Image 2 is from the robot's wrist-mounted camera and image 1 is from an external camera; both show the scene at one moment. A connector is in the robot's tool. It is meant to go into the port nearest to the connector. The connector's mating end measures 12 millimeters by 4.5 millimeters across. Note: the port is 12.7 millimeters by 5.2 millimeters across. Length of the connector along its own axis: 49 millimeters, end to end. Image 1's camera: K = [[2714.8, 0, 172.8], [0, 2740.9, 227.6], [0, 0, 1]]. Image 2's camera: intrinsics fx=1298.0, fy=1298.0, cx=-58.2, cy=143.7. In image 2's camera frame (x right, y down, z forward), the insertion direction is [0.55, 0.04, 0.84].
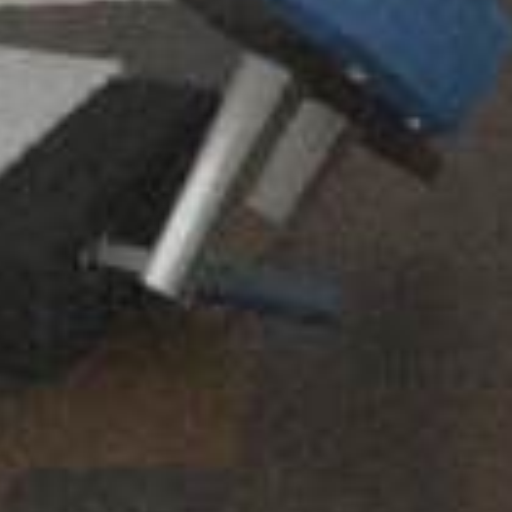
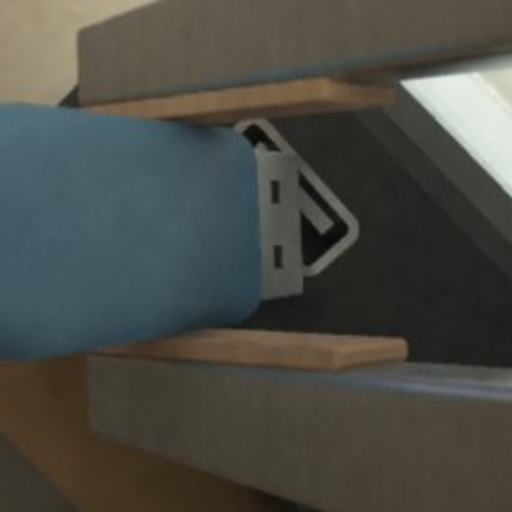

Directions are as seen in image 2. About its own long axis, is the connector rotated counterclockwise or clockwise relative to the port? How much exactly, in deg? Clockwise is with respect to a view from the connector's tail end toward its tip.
Clockwise, 40 deg
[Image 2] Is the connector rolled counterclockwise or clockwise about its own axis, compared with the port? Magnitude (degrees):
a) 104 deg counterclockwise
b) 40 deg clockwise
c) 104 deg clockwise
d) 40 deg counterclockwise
b
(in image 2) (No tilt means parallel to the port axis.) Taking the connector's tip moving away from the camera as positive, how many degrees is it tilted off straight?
-2°
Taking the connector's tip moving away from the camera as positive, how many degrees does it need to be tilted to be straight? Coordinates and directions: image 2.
2°
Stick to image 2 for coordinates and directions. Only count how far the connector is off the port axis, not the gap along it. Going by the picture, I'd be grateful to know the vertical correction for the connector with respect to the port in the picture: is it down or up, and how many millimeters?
Up, 2.6 mm
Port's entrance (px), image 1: (99, 254)
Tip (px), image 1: (110, 259)
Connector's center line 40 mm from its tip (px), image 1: (299, 298)
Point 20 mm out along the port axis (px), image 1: (193, 269)
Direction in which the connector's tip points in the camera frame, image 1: [-0.88, -0.18, 0.43]
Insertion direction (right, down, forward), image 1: [-0.89, -0.14, 0.43]
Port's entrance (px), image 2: (280, 194)
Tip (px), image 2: (275, 224)
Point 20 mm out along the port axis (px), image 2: (191, 191)
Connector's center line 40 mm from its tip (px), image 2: (33, 230)
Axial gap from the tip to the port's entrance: 1.1 mm
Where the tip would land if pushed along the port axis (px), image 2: (279, 224)
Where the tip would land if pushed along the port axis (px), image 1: (105, 258)
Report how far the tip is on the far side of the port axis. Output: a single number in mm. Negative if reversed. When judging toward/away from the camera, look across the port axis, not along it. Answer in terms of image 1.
2.6
